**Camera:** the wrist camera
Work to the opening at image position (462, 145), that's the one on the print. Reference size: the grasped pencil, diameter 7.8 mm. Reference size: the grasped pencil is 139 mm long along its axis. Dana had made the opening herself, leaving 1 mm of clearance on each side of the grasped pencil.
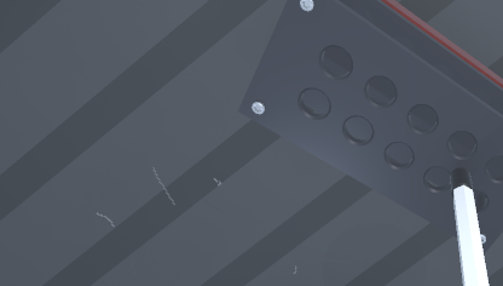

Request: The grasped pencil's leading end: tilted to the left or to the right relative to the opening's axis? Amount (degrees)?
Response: 6° left
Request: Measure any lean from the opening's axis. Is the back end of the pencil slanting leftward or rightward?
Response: It slants rightward.
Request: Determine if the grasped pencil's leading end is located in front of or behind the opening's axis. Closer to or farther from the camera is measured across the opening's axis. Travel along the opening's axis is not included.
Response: Behind
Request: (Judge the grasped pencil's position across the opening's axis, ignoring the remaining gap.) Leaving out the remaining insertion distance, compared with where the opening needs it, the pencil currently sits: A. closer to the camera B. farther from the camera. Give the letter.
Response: B
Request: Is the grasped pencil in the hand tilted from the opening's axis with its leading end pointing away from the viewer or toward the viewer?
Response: Toward
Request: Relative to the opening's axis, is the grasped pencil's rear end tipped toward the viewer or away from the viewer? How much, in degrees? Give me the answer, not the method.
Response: 2° away
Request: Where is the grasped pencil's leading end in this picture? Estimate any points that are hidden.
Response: (460, 175)
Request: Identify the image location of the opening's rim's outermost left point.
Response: (449, 144)
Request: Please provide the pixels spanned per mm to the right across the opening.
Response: 2.7
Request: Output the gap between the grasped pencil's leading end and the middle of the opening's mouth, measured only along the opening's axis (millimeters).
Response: 1.9
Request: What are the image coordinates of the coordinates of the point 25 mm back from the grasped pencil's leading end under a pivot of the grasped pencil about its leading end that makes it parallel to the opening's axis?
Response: (458, 208)
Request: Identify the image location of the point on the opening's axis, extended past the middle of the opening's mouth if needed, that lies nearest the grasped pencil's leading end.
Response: (462, 147)
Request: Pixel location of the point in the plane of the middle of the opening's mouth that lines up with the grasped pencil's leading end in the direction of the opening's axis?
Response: (460, 173)
